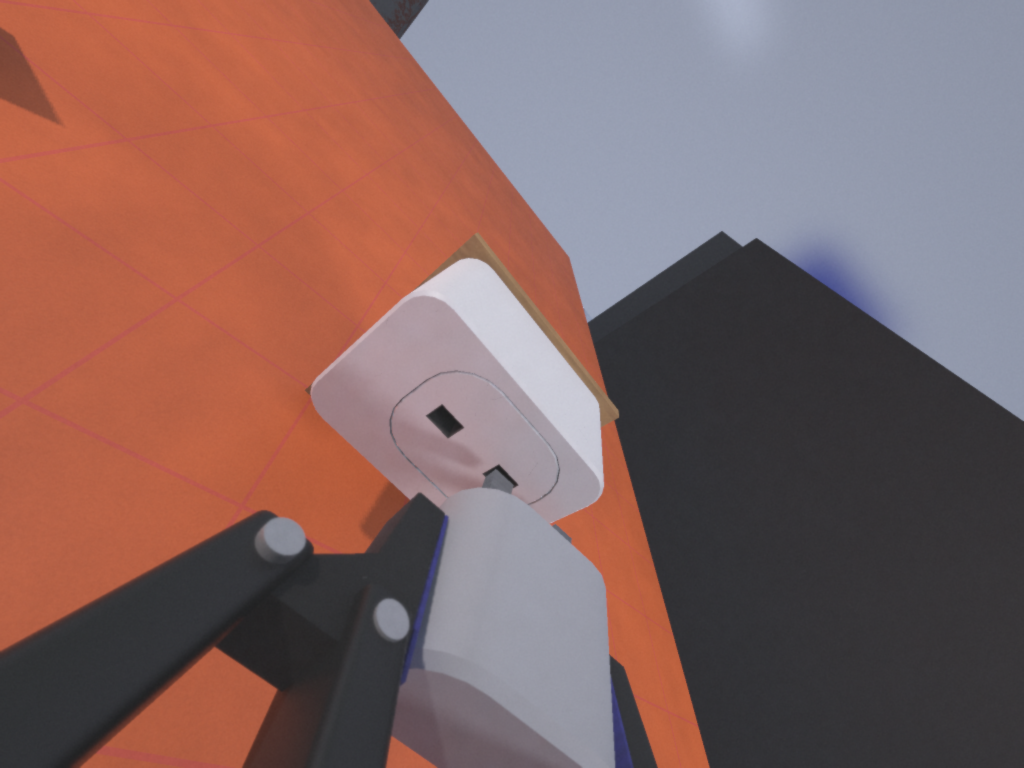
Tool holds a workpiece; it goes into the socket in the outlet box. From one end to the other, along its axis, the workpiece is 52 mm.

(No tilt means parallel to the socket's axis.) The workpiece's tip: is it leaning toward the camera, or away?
away

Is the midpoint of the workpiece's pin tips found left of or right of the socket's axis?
right

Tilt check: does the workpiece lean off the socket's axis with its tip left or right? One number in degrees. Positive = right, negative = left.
1

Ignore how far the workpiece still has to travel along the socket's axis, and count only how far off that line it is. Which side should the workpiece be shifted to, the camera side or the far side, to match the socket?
The camera side, 9 mm.

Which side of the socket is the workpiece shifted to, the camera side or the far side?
The far side, 9 mm.

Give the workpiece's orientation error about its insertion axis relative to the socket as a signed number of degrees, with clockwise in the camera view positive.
-6°

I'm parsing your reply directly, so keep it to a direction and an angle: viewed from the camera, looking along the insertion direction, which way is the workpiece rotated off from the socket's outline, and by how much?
counterclockwise 6°
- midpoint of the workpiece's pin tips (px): (529, 507)
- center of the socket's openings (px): (473, 451)
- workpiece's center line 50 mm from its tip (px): (487, 739)
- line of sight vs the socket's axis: 40 degrees
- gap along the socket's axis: 4 mm
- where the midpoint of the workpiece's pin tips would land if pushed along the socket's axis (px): (531, 495)
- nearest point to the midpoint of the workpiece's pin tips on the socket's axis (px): (469, 461)
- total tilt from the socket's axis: 3 degrees
